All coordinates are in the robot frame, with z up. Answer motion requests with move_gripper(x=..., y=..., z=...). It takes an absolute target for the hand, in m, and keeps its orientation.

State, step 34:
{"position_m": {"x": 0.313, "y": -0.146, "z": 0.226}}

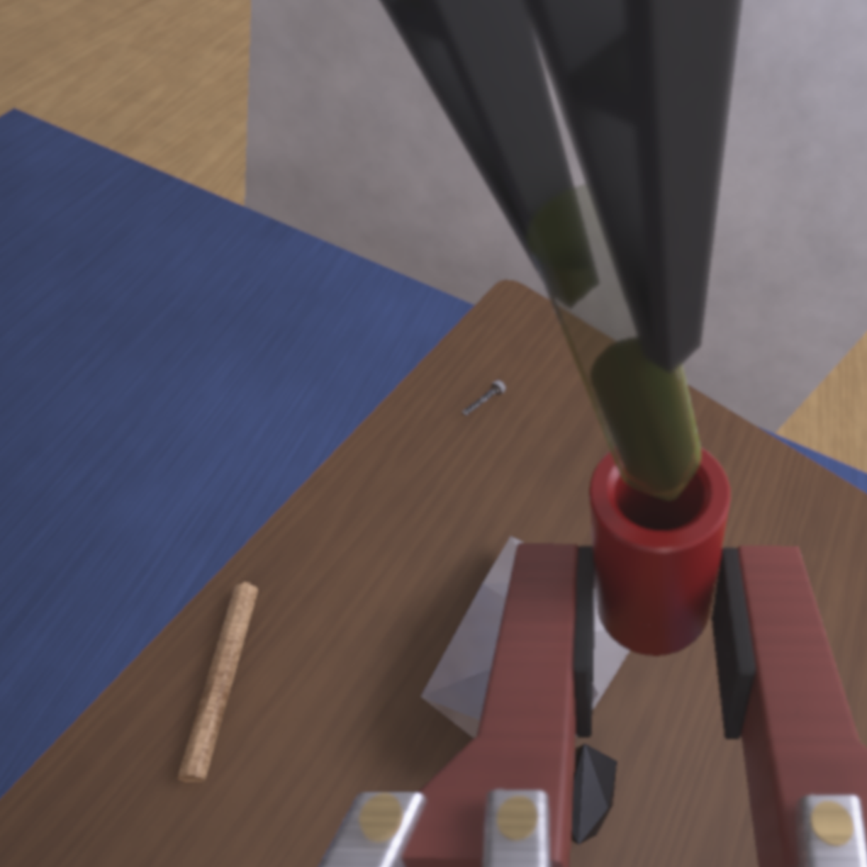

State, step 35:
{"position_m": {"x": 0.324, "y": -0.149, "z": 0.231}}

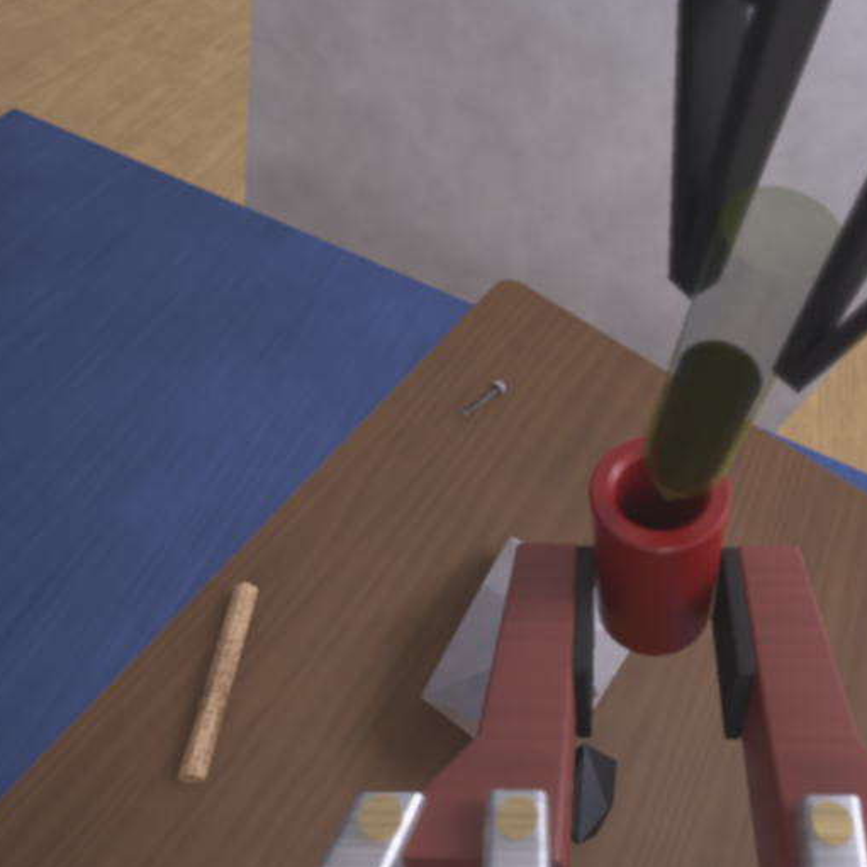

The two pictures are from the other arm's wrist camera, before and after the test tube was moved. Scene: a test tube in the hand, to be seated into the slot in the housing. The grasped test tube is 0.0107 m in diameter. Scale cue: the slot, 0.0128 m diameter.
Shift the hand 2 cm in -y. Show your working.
Now at {"x": 0.324, "y": -0.149, "z": 0.231}
Move by {"x": 0.000, "y": -0.020, "z": 0.000}
x: 0.324 + 0.000 = 0.324
y: -0.149 - 0.020 = -0.169
z: 0.231 + 0.000 = 0.231
So: move_gripper(x=0.324, y=-0.169, z=0.231)
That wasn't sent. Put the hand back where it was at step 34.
move_gripper(x=0.313, y=-0.146, z=0.226)
